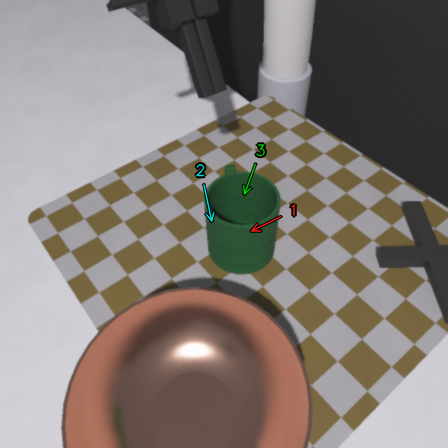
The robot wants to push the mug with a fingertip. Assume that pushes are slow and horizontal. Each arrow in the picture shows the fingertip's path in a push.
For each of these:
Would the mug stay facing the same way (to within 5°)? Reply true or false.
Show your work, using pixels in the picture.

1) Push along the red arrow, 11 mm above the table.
Center of mass: [240, 223]
Path: [281, 216] to [251, 230]
The line of the push goes through the center of mass.
That leaves almost no lever to turn it.
Answer: true
